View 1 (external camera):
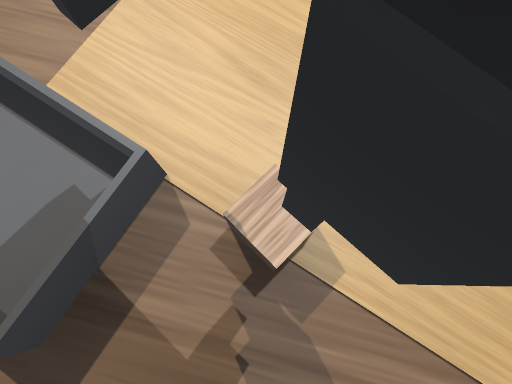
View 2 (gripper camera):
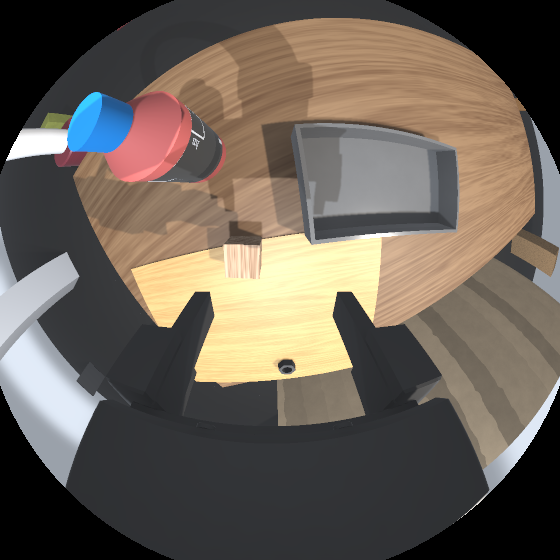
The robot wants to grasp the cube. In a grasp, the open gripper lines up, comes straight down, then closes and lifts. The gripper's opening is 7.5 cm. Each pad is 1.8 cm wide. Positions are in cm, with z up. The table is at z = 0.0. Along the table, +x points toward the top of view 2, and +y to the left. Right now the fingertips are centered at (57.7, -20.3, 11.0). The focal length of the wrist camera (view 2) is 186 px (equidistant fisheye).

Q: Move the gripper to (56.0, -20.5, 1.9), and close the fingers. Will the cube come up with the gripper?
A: No.

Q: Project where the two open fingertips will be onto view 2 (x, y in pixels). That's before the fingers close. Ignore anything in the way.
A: (241, 270) and (310, 270)
